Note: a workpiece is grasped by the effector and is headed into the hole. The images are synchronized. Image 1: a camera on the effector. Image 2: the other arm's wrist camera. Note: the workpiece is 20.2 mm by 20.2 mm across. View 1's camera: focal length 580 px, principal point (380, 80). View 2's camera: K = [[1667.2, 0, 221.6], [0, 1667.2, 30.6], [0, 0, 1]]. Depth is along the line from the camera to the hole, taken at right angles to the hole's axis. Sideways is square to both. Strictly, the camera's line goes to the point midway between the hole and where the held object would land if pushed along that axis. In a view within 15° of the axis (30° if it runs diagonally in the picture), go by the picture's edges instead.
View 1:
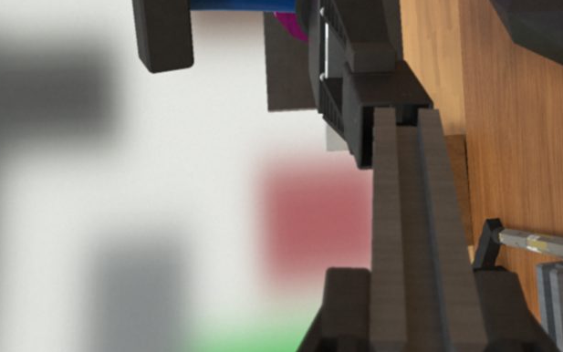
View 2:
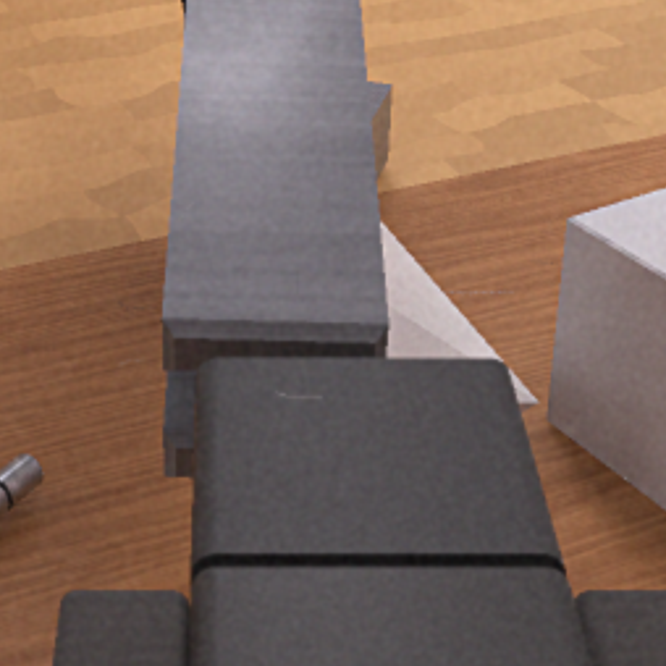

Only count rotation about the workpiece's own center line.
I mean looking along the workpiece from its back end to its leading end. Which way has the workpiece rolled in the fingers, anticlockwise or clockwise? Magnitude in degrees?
0.0 degrees
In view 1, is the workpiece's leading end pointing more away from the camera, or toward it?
away
